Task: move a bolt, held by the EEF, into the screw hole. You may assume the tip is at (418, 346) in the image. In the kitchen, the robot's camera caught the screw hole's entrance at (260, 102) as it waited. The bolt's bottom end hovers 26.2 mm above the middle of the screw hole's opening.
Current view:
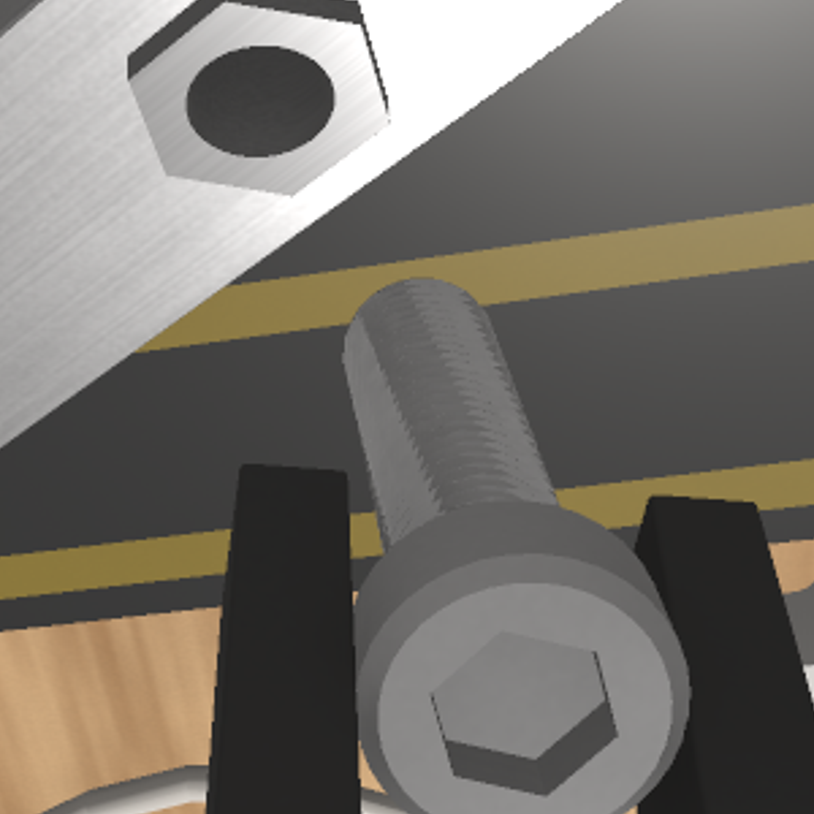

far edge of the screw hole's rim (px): (265, 156)
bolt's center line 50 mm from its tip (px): (496, 617)
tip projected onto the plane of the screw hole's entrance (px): (395, 119)
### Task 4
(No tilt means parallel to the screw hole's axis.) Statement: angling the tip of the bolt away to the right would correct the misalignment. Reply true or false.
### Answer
true
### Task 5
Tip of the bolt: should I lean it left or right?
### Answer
Right.
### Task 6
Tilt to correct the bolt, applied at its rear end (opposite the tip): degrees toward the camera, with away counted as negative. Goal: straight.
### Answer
-28°
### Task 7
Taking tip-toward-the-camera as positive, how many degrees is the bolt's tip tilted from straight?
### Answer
-28 degrees
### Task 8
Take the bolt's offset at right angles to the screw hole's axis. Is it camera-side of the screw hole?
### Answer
No.
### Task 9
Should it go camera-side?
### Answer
Yes.
